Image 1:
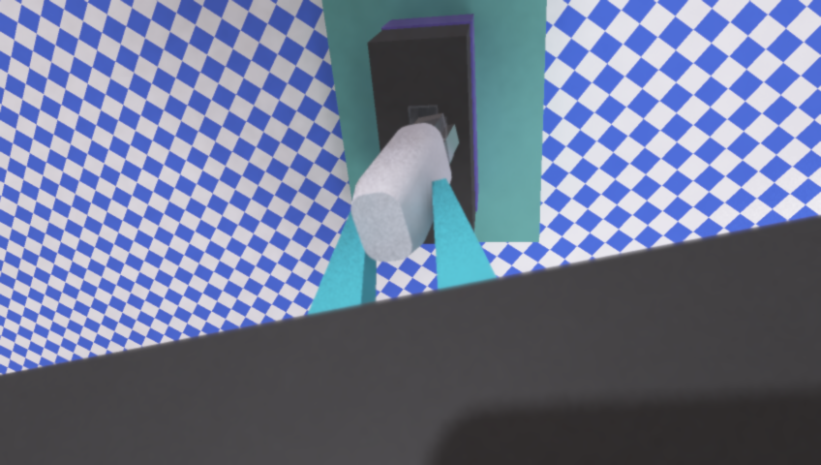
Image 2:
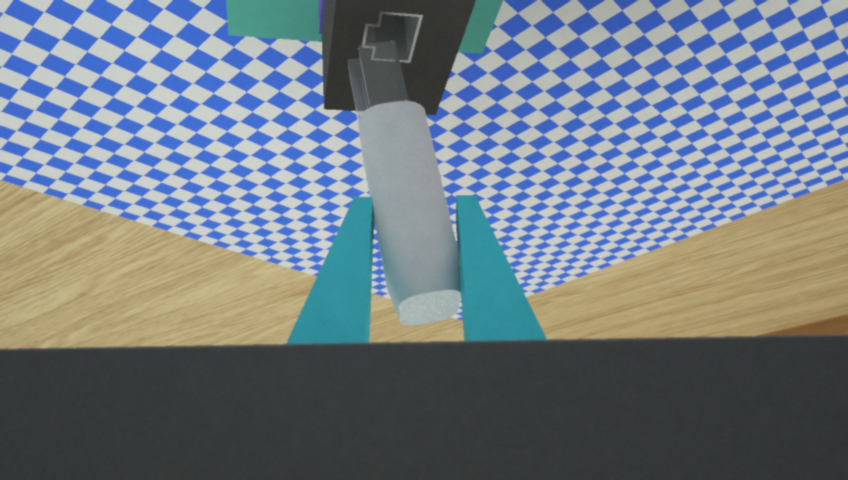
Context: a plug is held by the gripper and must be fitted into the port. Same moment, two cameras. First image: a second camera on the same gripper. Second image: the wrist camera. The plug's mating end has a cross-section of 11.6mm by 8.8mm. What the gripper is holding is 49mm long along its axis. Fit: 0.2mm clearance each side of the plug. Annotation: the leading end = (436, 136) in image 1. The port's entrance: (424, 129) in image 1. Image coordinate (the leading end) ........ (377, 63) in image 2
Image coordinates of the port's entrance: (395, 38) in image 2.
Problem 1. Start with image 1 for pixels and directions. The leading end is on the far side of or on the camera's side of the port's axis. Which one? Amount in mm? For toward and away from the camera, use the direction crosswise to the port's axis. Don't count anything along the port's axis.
1 mm to the camera's side
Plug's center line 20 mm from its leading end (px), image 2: (396, 153)
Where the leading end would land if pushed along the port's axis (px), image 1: (438, 128)
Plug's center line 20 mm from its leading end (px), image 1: (418, 166)
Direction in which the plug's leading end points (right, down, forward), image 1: [0.24, -0.47, 0.85]
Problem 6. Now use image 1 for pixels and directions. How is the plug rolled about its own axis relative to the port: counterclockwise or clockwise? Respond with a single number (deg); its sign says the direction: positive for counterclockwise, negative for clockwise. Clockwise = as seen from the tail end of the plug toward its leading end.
11
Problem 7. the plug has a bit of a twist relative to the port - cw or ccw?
ccw
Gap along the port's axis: 7 mm
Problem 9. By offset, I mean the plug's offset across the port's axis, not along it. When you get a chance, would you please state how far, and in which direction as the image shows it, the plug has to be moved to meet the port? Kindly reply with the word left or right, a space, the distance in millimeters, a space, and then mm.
left 4 mm
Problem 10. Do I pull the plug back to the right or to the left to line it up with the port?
left
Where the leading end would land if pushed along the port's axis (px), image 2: (375, 36)
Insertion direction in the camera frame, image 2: [-0.09, -0.90, 0.44]
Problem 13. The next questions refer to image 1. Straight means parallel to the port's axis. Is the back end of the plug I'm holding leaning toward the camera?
No.
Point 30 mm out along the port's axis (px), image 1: (408, 172)
